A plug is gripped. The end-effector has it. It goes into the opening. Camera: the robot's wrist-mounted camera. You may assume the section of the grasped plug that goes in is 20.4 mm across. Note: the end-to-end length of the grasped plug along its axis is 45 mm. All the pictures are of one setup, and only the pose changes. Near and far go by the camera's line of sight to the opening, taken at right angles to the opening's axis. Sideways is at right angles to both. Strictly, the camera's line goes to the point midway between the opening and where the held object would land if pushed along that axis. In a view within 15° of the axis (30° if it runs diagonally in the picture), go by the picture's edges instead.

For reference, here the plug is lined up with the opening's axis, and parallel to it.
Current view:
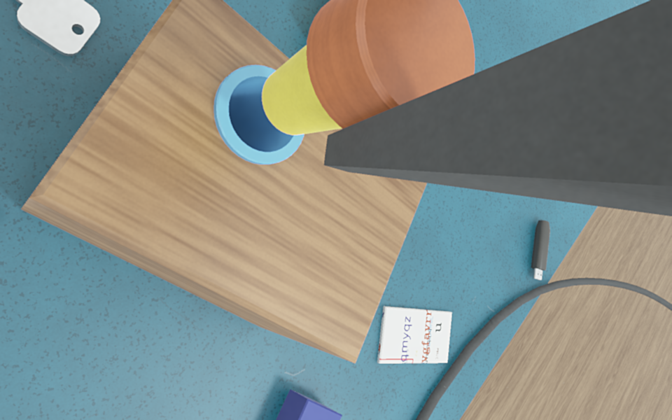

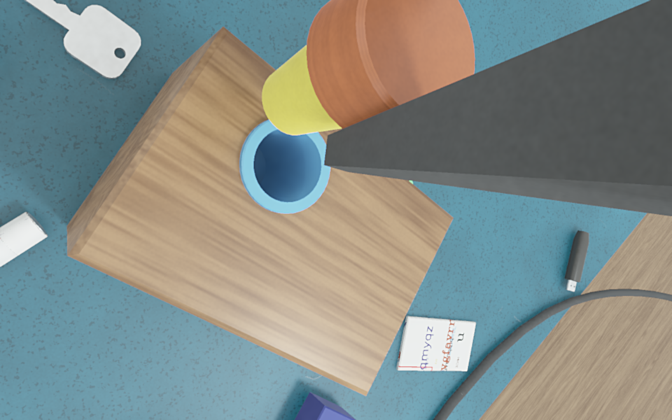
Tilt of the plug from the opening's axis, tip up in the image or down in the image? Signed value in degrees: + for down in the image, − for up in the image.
5
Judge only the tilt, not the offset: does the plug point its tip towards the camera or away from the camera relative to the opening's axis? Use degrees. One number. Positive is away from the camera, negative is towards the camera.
-7
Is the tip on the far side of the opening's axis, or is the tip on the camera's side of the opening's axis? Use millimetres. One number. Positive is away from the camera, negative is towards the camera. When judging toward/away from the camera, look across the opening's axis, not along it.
-2.2
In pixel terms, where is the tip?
(291, 102)
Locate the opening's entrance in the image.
(288, 165)
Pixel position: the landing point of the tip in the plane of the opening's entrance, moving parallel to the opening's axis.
(271, 108)

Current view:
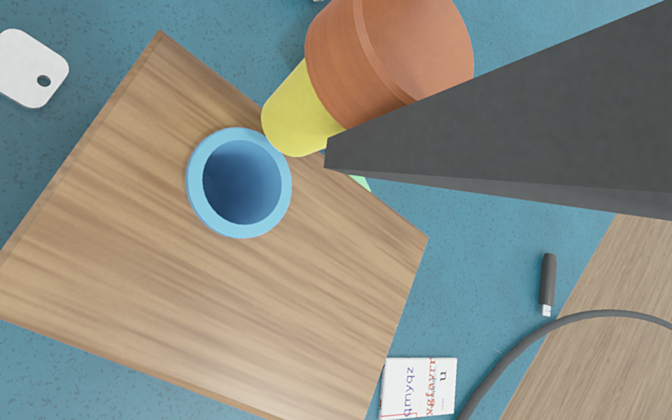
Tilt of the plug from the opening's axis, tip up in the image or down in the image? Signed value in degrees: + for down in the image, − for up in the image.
7
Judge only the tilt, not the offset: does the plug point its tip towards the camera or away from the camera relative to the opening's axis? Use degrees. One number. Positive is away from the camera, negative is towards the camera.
-3
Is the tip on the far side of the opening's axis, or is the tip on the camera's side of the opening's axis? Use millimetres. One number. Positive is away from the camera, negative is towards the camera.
14.5
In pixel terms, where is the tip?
(291, 124)
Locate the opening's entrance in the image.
(244, 182)
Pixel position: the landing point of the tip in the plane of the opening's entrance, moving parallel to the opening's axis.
(278, 130)

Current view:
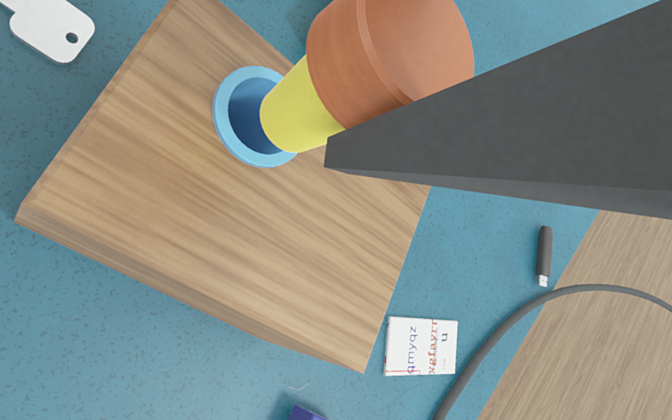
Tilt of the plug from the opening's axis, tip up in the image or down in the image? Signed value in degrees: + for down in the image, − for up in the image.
4
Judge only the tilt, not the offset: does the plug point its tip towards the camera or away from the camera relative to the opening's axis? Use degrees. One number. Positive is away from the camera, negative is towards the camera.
-3
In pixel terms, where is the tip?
(289, 120)
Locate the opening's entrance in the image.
(264, 115)
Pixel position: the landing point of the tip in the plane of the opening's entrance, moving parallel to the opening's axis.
(267, 130)

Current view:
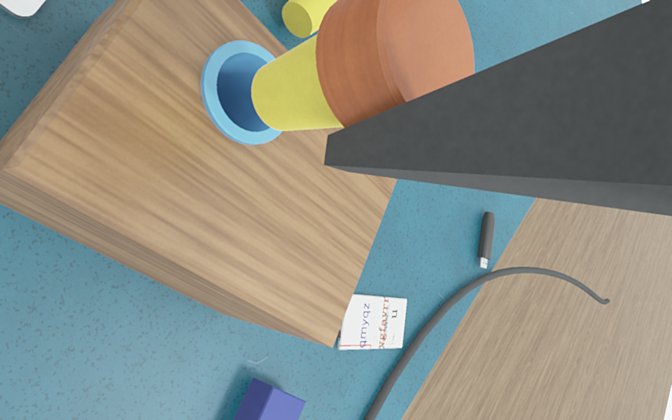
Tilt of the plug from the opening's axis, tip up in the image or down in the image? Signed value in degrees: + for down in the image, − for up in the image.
0
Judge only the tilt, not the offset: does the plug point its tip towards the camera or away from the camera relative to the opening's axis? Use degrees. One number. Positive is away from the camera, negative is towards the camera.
0
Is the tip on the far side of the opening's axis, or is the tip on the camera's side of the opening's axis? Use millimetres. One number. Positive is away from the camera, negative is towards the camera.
-2.1
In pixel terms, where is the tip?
(280, 97)
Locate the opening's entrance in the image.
(251, 92)
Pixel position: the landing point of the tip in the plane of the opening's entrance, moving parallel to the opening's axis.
(250, 106)

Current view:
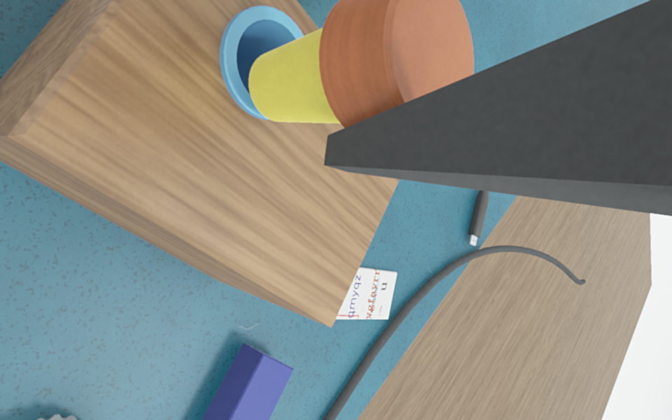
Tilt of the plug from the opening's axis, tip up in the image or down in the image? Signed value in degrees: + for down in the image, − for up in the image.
3
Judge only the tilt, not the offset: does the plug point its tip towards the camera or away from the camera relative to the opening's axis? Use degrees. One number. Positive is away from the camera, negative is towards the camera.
-1
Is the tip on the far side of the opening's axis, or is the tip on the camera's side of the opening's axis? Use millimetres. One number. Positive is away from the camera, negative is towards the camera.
-2.8
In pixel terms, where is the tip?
(276, 87)
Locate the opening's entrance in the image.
(272, 64)
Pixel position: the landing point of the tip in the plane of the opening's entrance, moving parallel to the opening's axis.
(267, 88)

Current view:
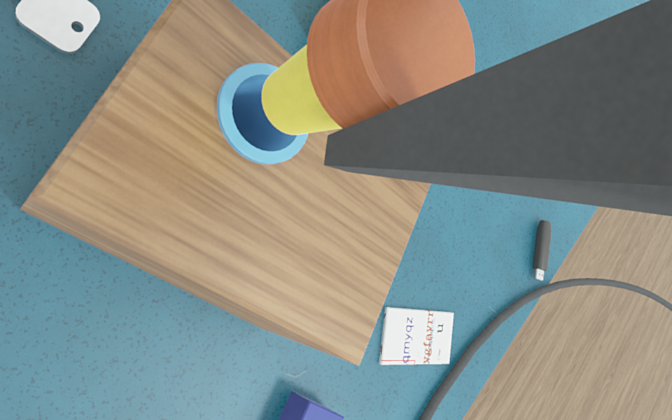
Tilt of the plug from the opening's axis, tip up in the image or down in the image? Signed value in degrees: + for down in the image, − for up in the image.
0
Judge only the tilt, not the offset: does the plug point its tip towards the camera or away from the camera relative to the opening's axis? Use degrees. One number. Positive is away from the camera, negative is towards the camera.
0
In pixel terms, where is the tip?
(291, 101)
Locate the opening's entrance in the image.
(268, 113)
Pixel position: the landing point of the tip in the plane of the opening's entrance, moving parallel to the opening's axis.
(268, 112)

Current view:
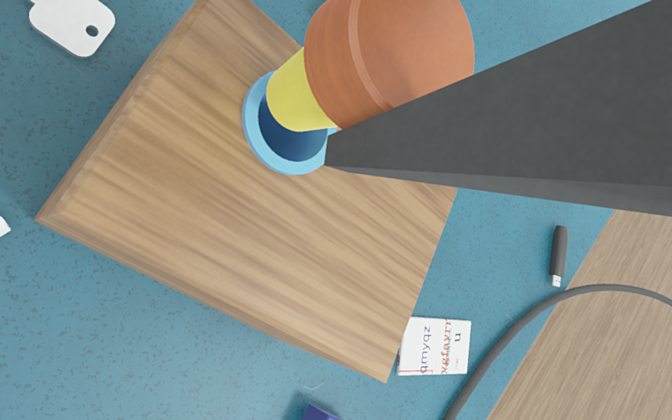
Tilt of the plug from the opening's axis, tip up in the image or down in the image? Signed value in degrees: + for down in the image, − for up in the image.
0
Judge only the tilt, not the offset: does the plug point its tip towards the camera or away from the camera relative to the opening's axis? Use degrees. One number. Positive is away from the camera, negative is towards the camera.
3
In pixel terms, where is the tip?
(296, 98)
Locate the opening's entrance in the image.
(294, 121)
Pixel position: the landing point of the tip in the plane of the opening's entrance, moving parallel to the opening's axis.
(288, 101)
